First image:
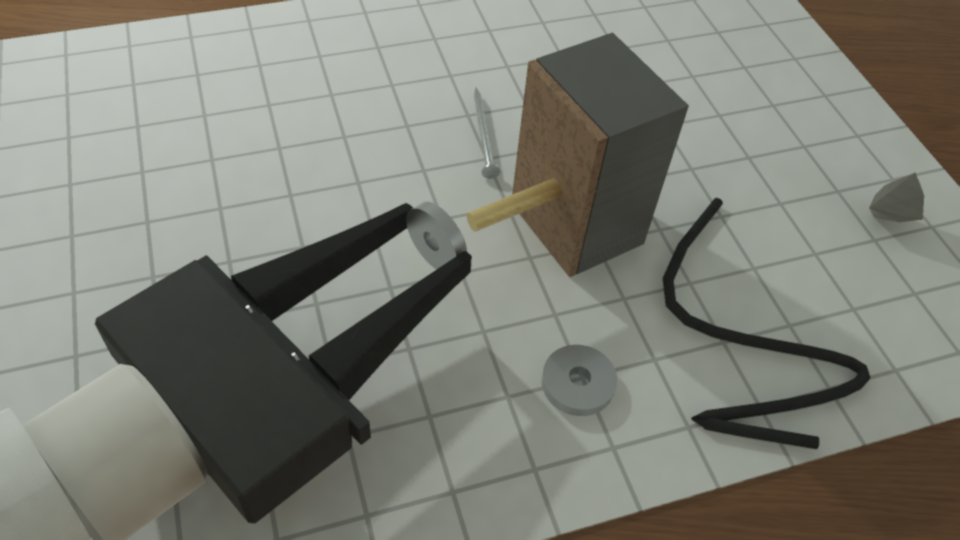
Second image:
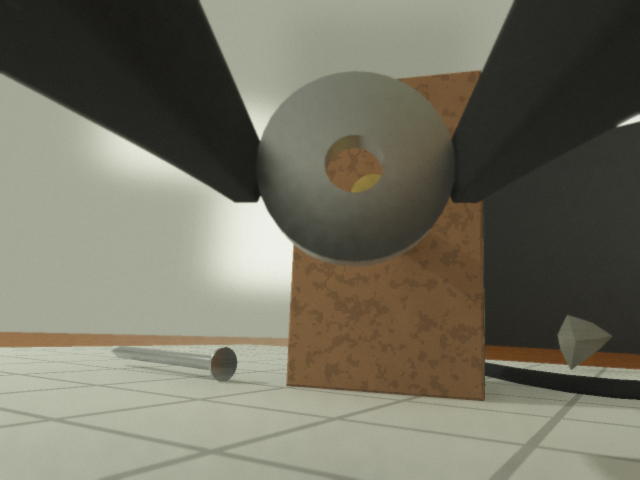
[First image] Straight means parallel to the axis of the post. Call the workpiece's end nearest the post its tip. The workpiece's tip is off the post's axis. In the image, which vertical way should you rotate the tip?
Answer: Down
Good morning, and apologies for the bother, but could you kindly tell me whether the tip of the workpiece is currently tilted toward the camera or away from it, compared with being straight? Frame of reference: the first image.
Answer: Away
